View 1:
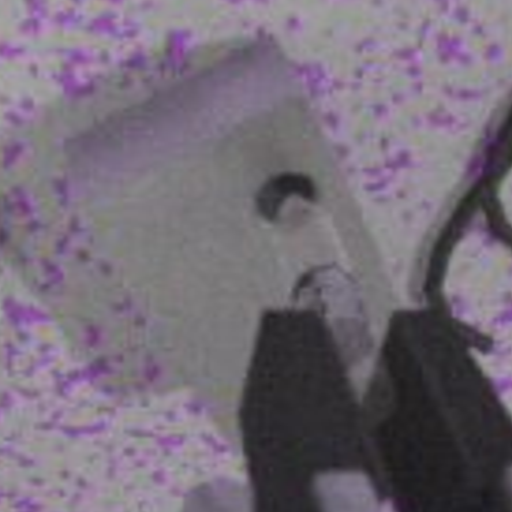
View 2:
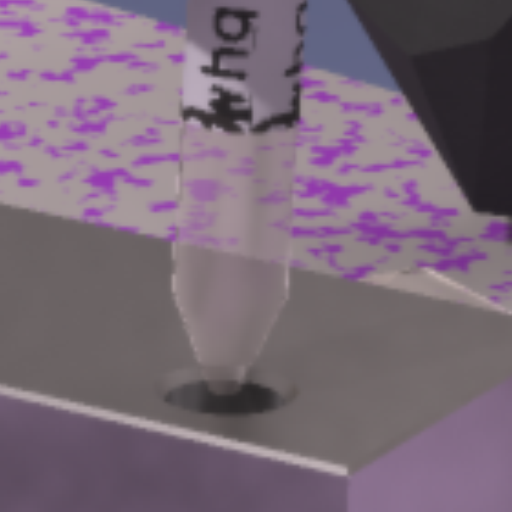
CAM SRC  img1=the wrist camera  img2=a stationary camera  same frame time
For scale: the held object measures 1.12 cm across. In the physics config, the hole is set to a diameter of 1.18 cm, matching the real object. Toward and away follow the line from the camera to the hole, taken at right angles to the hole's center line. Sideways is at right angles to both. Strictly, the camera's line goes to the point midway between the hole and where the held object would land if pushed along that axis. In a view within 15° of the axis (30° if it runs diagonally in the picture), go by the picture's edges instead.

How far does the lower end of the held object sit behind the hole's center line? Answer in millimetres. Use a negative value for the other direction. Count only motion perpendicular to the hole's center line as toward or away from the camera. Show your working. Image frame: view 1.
View 1: tip at (292, 200), hole at (288, 203)
View 2: tip at (223, 390), hole at (225, 389)
Let g be the gap along the axis, d the offset away from view 1's camera, and s the offset to the right in view 1
s ≈ 0.9 mm
In view 1 it looks -0.2 mm out along the axis: 0.58 g + 0.82 d = -0.2
In view 2 it looks -0.1 mm out along the axis: 0.94 g + 0.19 d - 0.29 s = -0.1
Solving: g = 0.3 mm, d = -0.4 mm
So: -0.4
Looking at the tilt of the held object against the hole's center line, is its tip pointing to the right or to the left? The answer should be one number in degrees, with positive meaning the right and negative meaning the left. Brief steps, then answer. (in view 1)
Tip at (292, 200)
50 mm back along its center line: (352, 382)
If it were straight, that would be at (362, 378)
The difference has a component of 11.5 px to the left
At about 6.58 px/mm, that's 11.5 / 6.58 = 1.7 mm
Its rear end leans asin(1.7 / 50) = 2° that way, so its tip points to the right
So: 2
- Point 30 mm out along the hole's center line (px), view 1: (327, 299)
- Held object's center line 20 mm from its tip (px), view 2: (235, 194)
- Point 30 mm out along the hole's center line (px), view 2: (236, 95)
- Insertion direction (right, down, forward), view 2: [-0.03, 0.93, 0.37]
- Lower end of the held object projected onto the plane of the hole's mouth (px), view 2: (223, 392)
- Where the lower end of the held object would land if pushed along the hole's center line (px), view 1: (292, 200)
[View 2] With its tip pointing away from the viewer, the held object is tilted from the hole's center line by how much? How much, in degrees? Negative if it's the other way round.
-2
